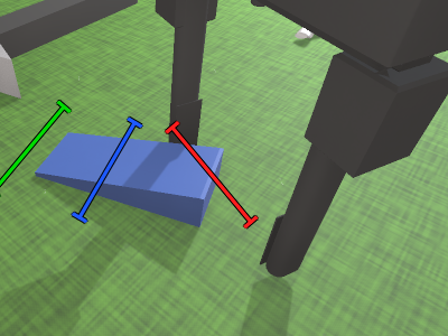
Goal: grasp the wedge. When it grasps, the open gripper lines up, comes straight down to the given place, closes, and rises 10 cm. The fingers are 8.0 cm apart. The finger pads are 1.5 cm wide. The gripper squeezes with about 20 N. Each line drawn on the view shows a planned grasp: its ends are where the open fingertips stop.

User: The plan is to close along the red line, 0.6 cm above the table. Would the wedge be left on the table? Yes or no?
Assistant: Yes
